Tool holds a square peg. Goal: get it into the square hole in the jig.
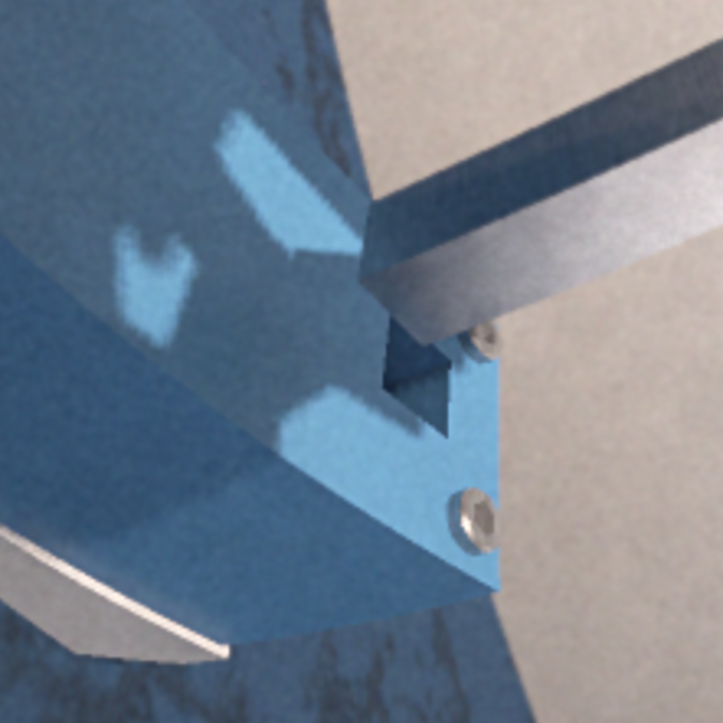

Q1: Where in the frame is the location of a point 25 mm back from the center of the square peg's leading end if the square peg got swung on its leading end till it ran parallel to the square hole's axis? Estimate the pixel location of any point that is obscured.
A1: (663, 145)
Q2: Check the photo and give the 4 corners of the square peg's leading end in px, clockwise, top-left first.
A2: (369, 203), (428, 268), (423, 346), (357, 280)
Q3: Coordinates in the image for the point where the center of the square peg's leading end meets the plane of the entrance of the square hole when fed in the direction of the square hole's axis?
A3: (303, 316)
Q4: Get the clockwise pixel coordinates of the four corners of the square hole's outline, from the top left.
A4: (391, 307), (451, 360), (447, 438), (381, 387)
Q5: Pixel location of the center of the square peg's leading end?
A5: (395, 274)
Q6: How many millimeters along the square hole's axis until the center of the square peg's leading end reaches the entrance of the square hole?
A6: 10 mm
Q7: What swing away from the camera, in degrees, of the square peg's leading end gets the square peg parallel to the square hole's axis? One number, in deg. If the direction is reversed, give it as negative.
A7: 3
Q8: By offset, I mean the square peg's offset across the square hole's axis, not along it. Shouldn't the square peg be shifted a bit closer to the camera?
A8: No
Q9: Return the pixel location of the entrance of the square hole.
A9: (418, 373)
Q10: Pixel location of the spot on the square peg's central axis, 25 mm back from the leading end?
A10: (670, 154)
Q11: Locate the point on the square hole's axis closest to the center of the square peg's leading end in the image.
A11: (504, 338)
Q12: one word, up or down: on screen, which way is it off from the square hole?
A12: up
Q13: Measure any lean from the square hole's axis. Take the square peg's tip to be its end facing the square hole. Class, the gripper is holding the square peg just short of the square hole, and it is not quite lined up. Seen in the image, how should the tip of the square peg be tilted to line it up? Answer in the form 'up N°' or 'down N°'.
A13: down 2°
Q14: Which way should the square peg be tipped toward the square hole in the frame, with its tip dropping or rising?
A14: dropping
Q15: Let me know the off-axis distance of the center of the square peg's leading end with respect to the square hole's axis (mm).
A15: 17 mm
